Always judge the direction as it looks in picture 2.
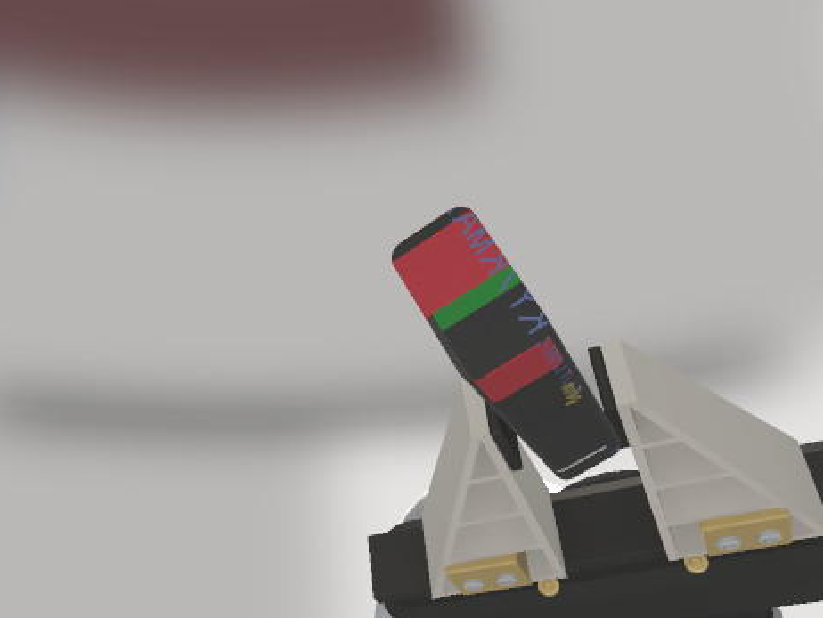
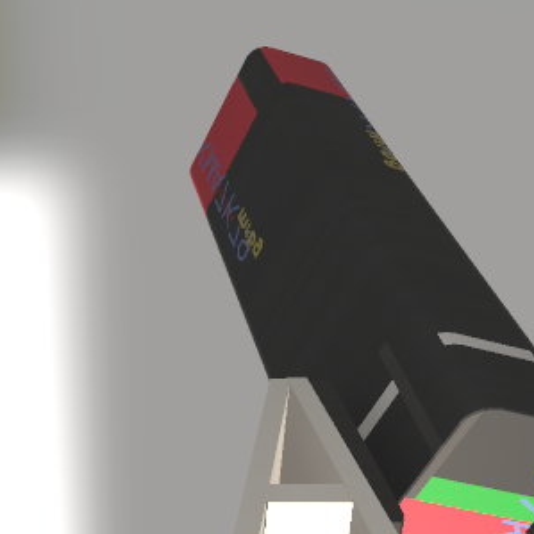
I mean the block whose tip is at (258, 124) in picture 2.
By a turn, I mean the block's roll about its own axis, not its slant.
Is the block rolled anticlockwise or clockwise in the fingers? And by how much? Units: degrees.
clockwise, 18 deg
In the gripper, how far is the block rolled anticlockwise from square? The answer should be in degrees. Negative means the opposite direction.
-18
